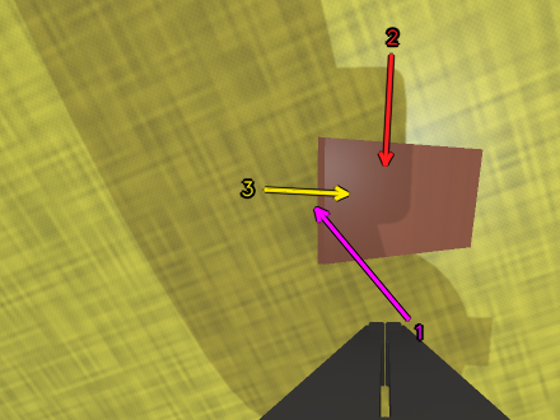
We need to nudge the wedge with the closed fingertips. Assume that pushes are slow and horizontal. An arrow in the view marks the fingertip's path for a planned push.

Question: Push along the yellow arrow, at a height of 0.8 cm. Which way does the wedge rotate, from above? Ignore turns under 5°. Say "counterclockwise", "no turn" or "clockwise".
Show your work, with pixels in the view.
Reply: The push goes from (265, 189) to (346, 193).
In the view, it goes mostly right.
The center of mass is at (384, 198).
The push's line passes through the center of mass.
Pushing right, through the center of mass, slides it with almost no turn.
Answer: no turn
